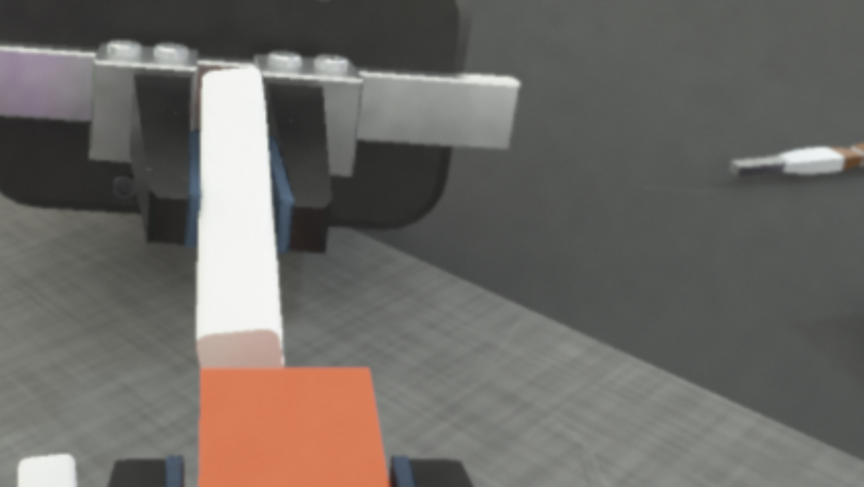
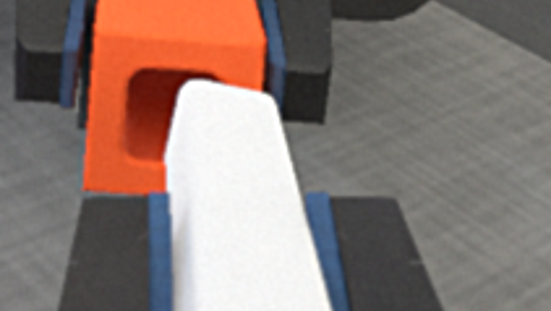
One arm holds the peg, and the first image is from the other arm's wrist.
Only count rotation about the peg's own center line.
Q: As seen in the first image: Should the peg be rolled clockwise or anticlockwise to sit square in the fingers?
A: clockwise
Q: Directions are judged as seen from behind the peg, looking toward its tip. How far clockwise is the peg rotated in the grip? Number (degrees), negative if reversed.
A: 12
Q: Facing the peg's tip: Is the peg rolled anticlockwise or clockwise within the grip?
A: anticlockwise
